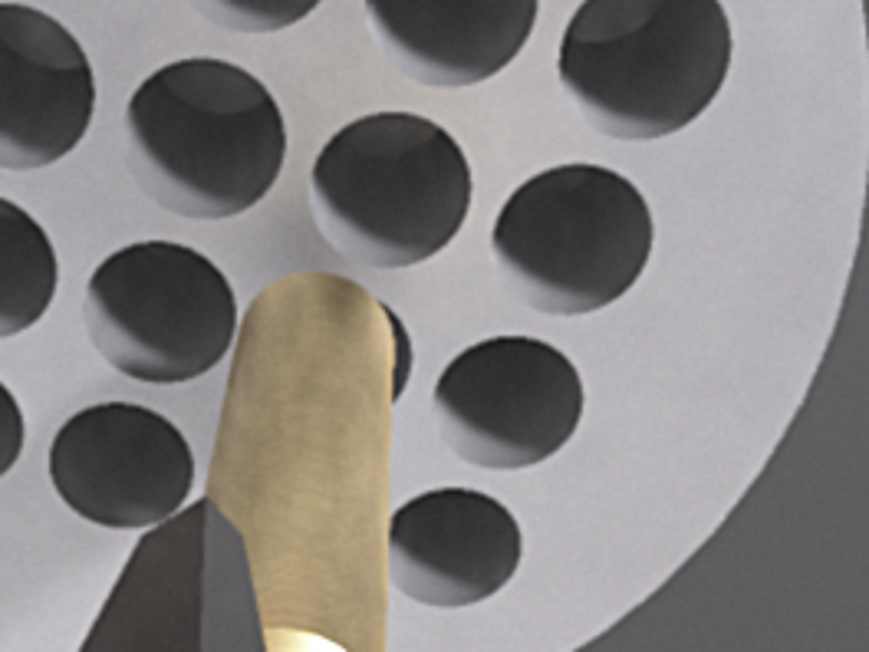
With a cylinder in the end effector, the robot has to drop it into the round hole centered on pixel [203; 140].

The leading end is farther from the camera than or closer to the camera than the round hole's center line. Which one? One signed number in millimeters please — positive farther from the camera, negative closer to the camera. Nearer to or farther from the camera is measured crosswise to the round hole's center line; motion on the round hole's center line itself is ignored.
+20.7
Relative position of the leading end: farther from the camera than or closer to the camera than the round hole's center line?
Farther
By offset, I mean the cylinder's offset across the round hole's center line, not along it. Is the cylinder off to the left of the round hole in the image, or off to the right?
It's off to the right.
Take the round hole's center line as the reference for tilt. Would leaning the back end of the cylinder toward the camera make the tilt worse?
Yes
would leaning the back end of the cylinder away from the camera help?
yes
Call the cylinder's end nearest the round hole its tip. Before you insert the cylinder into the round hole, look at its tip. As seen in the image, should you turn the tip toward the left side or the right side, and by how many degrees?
The left side, 2 degrees
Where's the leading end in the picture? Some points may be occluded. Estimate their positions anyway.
x=315, y=339
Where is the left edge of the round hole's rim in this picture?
x=121, y=132
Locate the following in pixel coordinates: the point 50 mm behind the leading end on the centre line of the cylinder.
x=293, y=531
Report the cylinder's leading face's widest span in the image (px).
123 px
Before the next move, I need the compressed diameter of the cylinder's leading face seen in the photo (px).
114 px
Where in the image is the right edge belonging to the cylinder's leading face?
x=376, y=346
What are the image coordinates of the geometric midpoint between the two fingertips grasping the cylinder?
x=277, y=619
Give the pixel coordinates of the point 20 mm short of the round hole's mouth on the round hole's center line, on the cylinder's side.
x=192, y=200
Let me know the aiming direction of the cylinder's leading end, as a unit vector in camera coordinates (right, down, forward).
[0.07, -0.54, 0.84]
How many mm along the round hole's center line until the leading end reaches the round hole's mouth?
10.3 mm
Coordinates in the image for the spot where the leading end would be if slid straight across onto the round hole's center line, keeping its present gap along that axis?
x=198, y=170
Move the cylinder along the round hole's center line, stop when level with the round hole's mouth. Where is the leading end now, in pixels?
x=316, y=305
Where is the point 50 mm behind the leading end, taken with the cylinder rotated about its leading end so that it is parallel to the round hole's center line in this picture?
x=310, y=551
